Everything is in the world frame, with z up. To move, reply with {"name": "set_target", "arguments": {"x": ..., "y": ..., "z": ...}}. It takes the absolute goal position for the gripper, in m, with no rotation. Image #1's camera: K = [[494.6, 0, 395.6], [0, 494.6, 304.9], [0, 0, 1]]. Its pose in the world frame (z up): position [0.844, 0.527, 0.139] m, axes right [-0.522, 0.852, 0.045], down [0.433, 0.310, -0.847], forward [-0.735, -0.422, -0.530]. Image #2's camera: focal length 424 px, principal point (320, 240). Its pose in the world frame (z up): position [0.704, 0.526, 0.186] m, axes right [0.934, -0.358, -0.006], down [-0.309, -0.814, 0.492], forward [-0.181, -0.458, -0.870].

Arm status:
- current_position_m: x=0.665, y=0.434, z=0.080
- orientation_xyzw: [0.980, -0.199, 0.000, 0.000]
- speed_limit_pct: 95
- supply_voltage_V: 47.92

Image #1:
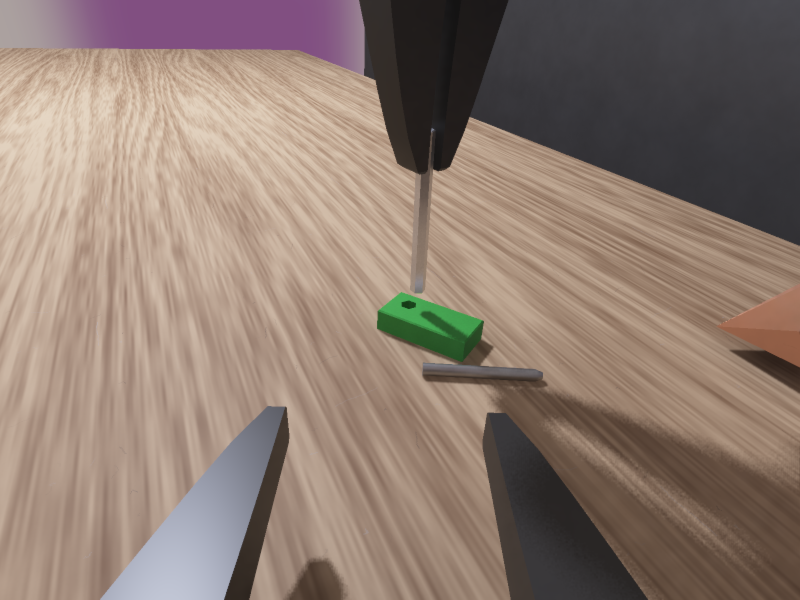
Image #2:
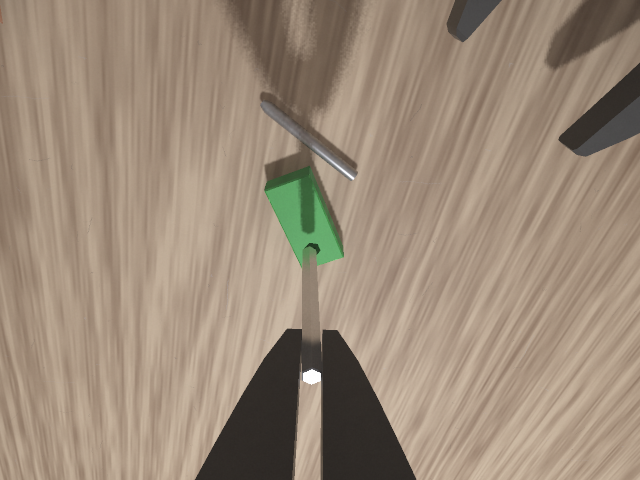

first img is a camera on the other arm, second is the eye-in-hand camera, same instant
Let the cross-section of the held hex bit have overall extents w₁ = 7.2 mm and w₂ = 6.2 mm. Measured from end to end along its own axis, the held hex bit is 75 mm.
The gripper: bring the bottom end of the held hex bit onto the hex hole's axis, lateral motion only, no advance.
{"name": "set_target", "arguments": {"x": 0.665, "y": 0.430, "z": 0.080}}
